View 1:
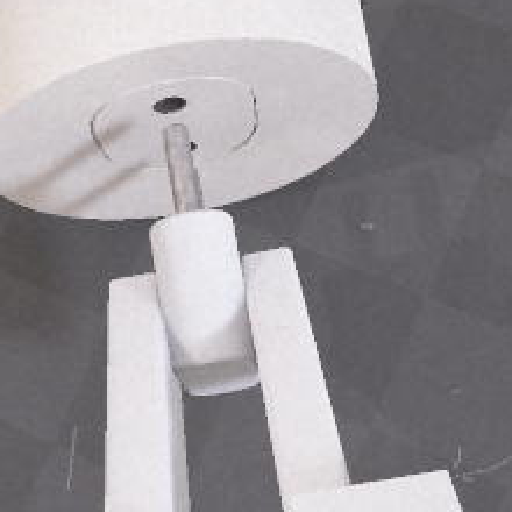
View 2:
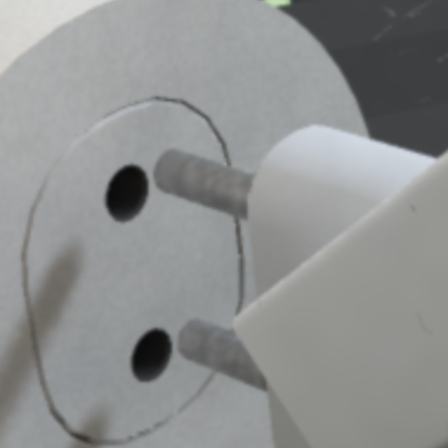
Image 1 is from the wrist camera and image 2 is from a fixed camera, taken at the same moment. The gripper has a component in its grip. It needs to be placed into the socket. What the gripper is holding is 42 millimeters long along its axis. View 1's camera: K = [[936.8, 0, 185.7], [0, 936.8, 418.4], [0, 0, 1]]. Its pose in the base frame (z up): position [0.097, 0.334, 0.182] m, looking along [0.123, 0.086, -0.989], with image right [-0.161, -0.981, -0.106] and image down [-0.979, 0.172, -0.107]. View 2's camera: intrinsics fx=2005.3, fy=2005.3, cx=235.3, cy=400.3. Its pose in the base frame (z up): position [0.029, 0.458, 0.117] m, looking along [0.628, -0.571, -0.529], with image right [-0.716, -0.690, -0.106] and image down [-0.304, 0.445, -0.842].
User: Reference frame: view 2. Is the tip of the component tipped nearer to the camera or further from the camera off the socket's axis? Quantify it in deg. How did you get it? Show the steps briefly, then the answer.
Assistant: If it were straight, the component would be seen about 48° from end-on
It's seen about 48° from end-on
Its tail end leans 48 - 48 = 0°
Final answer: 0 degrees

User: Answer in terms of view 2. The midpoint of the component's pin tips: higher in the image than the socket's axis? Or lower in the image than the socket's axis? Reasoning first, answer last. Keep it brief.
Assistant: Tip at [178, 255], socket at [139, 276]
Gap along the axis ≈ 6.0 mm
Pushed straight in, it lands at [136, 240]
Its miss has a component of 32.9 px toward the top of the picture
Scale that way ≈ 9.8 px/mm
Offset = 32.9 / 9.8 = 3.4 mm
Final answer: Higher

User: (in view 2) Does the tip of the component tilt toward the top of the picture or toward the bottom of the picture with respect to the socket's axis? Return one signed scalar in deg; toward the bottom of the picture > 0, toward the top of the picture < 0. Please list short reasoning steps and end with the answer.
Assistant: Tip at [178, 255]
10 mm back along its center line: [250, 282]
If it were straight, that would be at [250, 282]
The difference has a component of 0.1 px toward the top of the picture
At about 10.36 px/mm, that's 0.1 / 10.36 = 0.0 mm
Its tail end leans asin(0.0 / 10) = 0° that way
Final answer: 0

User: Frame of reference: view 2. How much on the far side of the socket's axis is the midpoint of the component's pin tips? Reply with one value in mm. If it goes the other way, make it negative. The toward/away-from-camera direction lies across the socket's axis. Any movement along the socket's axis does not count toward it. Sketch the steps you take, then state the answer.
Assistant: View 2: tip at [178, 255], socket at [139, 276]
View 1: tip at [180, 150], socket at [176, 128]
Let g be the gap along the axis, d the offset away from view 2's camera, and s the offset downward in view 2
s ≈ -3.4 mm
In view 2 it looks 2.8 mm out along the axis: 0.73 g + 0.68 d + 0.01 s = 2.8
In view 1 it looks 0.1 mm across the axis (right is positive): 0.8 d - 0.6 s = 0.1
Solving: g = 6.1 mm, d = -2.4 mm
Final answer: -2.4
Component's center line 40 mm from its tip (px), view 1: [218, 370]
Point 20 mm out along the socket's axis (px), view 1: [194, 233]
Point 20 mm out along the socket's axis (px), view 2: [282, 331]
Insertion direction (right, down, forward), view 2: [-0.72, -0.30, 0.63]
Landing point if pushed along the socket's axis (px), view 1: [175, 118]
